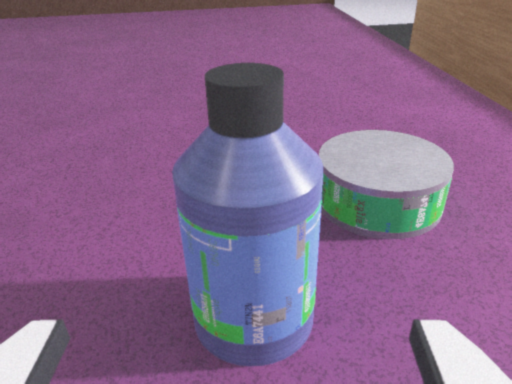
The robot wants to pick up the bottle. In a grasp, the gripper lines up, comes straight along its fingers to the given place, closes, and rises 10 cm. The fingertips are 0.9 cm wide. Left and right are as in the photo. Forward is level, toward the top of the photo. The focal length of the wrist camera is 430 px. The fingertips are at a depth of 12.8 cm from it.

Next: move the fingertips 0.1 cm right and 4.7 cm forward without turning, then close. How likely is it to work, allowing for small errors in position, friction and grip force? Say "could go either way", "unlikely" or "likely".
could go either way
